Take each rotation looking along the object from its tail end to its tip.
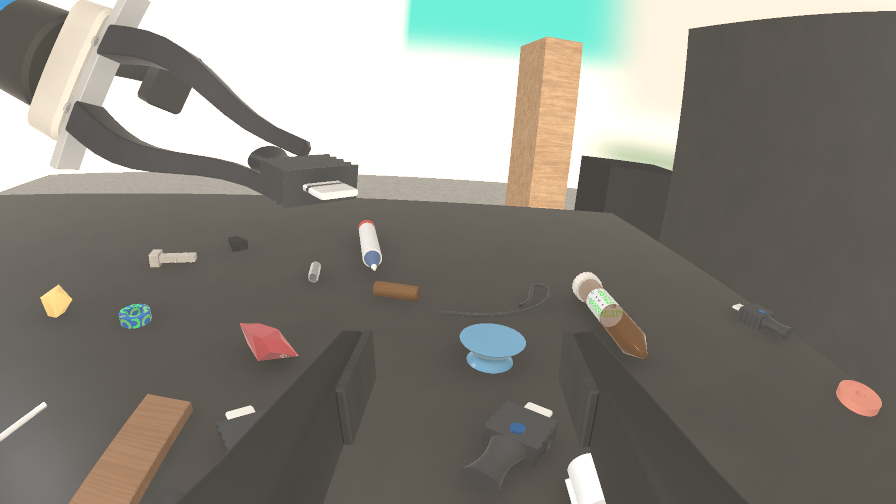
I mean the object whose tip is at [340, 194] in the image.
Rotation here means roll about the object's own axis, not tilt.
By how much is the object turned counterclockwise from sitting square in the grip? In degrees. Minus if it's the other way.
-24.5

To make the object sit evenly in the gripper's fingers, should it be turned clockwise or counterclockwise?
counterclockwise
